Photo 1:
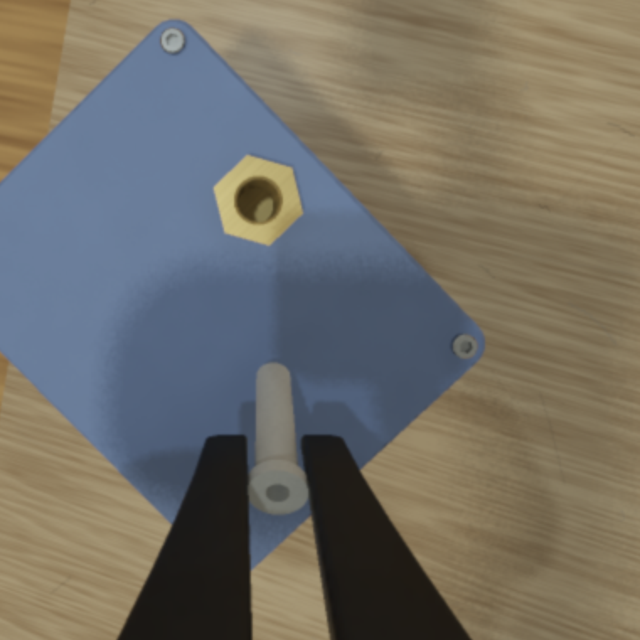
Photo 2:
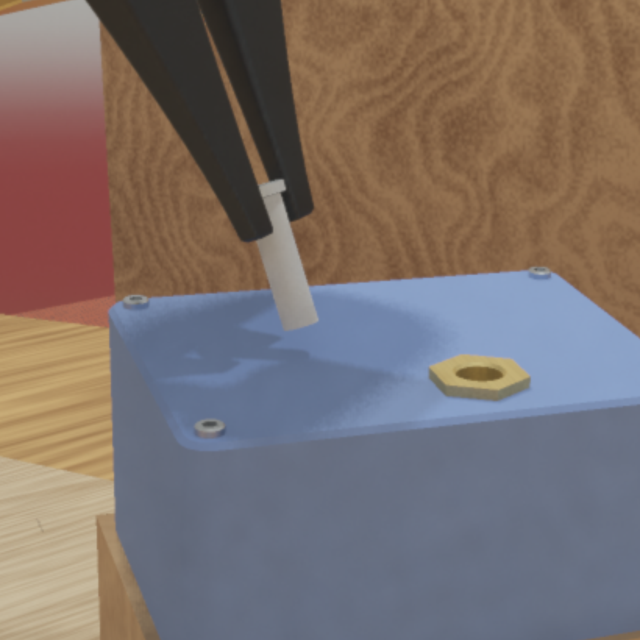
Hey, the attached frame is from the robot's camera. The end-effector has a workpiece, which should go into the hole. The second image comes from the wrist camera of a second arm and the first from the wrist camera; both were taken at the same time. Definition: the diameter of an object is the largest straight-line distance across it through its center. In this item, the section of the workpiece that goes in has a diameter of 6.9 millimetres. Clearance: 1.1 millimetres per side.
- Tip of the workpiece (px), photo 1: [273, 376]
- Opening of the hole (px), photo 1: [258, 200]
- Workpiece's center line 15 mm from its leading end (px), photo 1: [275, 430]
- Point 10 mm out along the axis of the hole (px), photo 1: [260, 197]
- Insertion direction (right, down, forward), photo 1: [0.01, -0.05, 1.00]
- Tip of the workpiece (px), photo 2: [301, 325]
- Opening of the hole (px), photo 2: [479, 371]
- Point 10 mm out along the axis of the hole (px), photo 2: [481, 321]
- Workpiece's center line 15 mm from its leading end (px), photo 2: [278, 250]
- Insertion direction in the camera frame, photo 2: [-0.07, 0.94, 0.33]
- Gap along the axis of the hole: 3.7 mm
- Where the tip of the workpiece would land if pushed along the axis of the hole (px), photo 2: [301, 343]
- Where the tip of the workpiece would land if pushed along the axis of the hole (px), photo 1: [272, 371]
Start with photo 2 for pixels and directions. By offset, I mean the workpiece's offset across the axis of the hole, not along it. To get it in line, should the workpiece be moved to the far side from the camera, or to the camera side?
To the camera side, 13.0 mm.
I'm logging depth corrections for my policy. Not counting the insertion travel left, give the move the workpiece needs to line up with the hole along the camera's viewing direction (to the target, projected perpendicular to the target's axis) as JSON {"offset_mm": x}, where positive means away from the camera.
{"offset_mm": -13.0}
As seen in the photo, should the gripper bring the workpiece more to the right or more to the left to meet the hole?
It should bring it more to the right.
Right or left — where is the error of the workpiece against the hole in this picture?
Left
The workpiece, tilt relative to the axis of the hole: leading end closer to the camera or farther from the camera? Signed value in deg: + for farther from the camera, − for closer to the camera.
-11
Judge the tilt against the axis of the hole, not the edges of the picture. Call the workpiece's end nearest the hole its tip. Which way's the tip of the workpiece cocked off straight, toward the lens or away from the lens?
Toward
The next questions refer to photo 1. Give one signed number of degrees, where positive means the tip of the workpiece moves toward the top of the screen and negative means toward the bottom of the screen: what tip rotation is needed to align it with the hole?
-21
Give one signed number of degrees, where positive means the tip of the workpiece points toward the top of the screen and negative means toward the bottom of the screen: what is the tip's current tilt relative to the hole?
21
